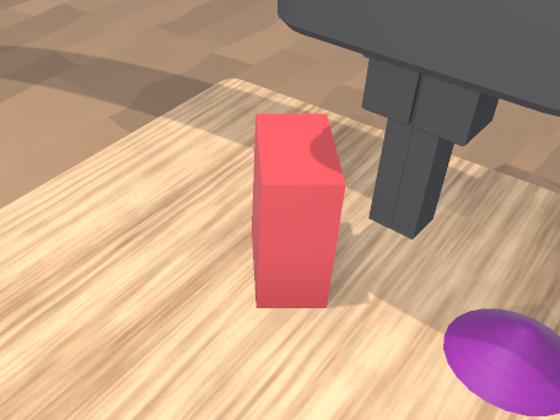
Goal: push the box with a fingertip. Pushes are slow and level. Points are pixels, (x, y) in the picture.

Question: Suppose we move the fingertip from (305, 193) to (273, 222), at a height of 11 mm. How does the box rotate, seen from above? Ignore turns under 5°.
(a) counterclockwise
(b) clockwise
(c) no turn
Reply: a
